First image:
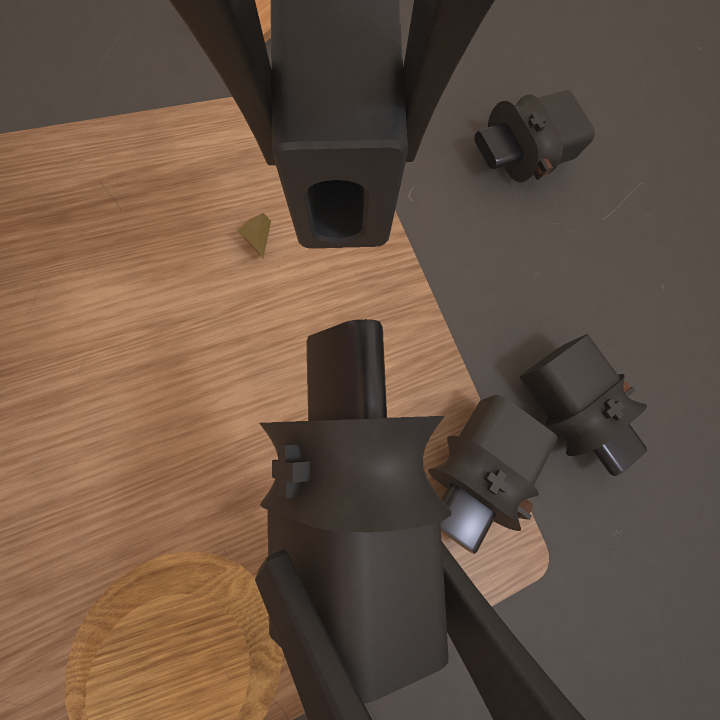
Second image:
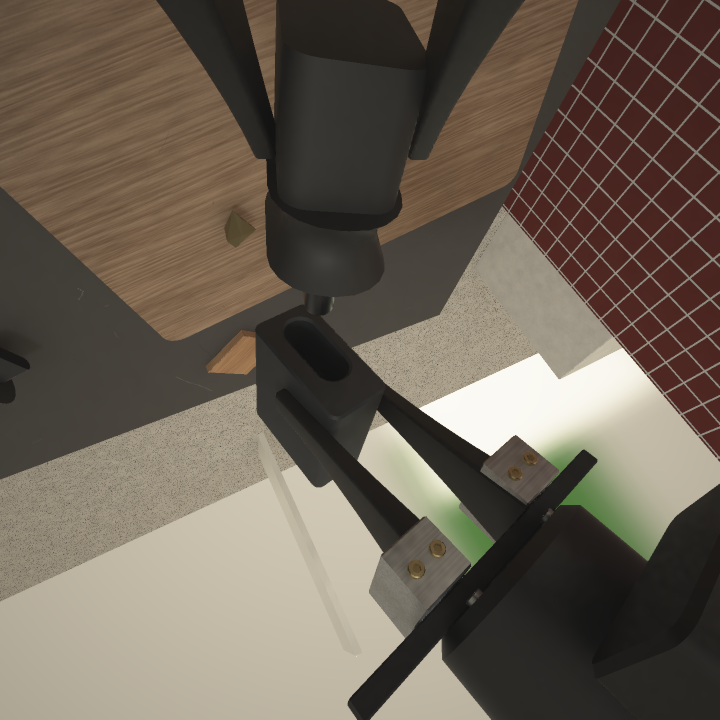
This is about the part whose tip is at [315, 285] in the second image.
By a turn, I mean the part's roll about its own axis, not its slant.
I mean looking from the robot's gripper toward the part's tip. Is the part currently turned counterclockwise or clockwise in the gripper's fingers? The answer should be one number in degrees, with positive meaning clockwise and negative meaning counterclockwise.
-6.7

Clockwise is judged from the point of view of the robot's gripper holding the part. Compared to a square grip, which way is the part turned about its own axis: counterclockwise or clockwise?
Counterclockwise

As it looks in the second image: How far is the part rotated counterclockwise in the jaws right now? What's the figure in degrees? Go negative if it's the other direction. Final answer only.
6.7

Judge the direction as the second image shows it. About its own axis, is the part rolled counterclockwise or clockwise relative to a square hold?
Counterclockwise
